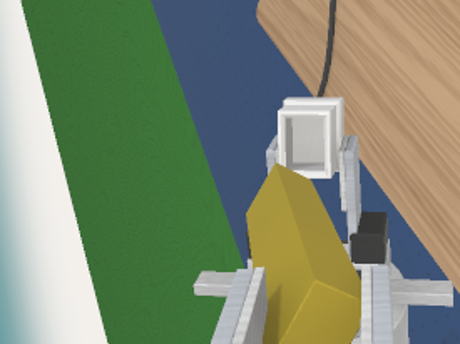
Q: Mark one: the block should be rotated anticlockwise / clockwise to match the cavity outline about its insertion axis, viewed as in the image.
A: anticlockwise
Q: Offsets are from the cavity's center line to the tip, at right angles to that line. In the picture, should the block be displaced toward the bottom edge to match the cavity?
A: No
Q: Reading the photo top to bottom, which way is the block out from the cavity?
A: Toward the bottom
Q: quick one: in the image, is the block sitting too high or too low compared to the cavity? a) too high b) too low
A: b
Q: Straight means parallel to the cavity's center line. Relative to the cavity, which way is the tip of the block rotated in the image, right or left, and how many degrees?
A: Left, 21 degrees
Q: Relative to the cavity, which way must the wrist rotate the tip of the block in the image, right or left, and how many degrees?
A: Right, 21 degrees
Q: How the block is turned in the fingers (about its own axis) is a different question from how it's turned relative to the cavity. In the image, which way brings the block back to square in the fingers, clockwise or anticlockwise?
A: anticlockwise
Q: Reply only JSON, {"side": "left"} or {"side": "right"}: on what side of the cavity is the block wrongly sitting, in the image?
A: {"side": "left"}
